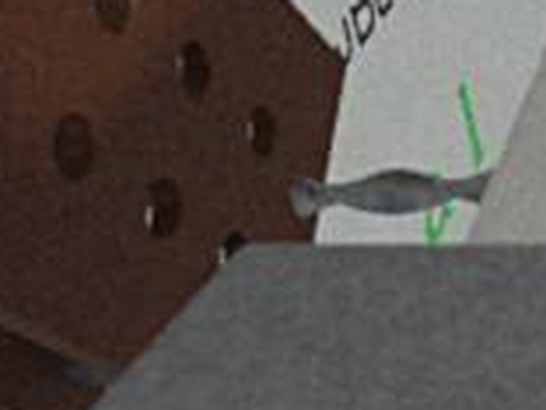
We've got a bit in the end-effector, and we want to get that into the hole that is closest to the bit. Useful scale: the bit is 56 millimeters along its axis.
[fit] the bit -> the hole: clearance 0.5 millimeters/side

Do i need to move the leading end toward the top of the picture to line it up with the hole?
No
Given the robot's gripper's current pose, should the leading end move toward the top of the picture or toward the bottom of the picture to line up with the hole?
Down
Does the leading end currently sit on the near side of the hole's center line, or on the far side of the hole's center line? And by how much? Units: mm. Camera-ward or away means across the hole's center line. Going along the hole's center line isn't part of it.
0.1 mm to the near side
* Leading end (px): (296, 195)
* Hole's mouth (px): (165, 208)
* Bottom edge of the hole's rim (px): (165, 240)
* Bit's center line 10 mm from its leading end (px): (450, 189)
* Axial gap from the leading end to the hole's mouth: 8.6 mm
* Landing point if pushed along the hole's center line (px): (164, 195)
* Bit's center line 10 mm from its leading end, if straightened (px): (449, 195)
